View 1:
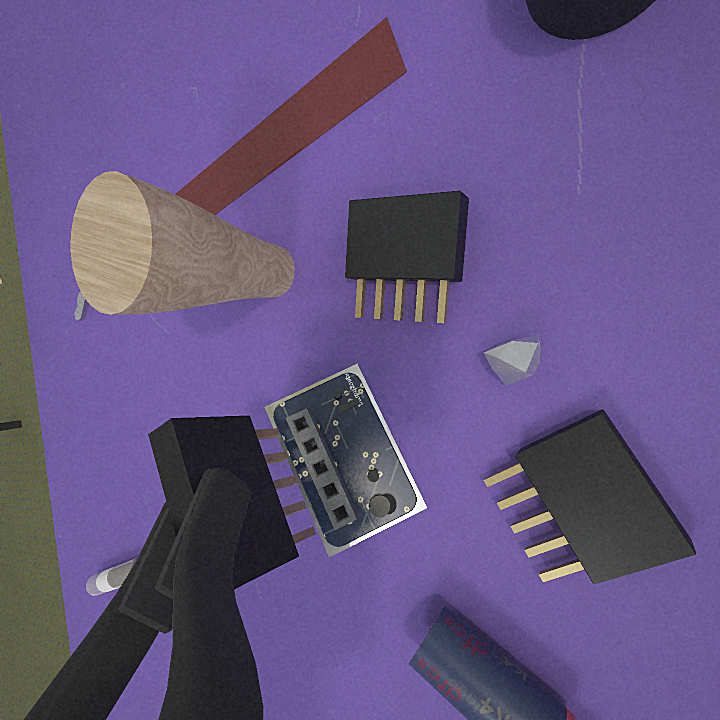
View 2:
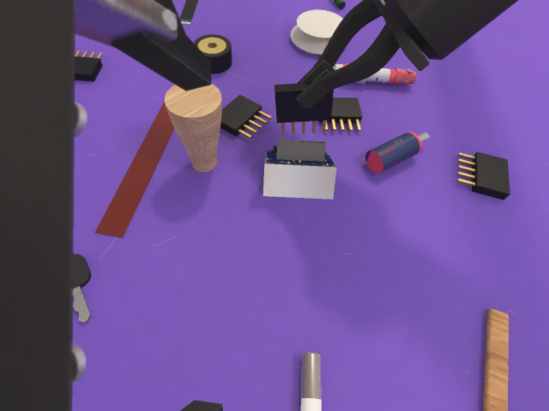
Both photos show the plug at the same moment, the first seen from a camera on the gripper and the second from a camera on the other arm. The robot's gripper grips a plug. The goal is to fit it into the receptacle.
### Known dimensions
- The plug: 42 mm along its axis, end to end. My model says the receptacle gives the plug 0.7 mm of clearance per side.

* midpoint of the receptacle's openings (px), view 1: (320, 467)
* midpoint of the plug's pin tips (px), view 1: (293, 480)
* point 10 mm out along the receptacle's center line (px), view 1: (317, 468)
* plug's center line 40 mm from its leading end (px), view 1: (187, 507)
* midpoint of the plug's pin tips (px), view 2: (303, 132)
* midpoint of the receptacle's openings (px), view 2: (301, 141)
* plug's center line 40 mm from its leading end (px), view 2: (303, 88)
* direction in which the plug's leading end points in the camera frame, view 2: [0.07, 0.62, 0.78]
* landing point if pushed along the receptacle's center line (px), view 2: (302, 143)
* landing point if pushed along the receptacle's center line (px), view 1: (297, 478)
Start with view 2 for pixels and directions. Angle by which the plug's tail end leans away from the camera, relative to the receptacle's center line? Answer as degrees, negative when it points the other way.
-28.5
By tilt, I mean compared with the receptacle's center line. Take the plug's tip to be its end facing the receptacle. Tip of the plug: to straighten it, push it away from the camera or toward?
Toward
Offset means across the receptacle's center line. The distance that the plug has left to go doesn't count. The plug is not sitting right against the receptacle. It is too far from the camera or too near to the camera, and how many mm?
Too near to the camera, by 8.3 mm.
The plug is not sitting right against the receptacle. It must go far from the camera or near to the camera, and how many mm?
Far from the camera, by 8.3 mm.
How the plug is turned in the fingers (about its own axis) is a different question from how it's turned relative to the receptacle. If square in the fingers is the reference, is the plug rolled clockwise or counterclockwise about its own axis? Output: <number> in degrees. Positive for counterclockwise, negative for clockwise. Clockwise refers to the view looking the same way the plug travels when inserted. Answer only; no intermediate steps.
-3.2
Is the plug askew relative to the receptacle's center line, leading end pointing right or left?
right
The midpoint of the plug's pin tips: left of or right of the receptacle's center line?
right
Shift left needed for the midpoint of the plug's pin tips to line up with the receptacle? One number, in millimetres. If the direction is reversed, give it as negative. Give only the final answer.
1.0
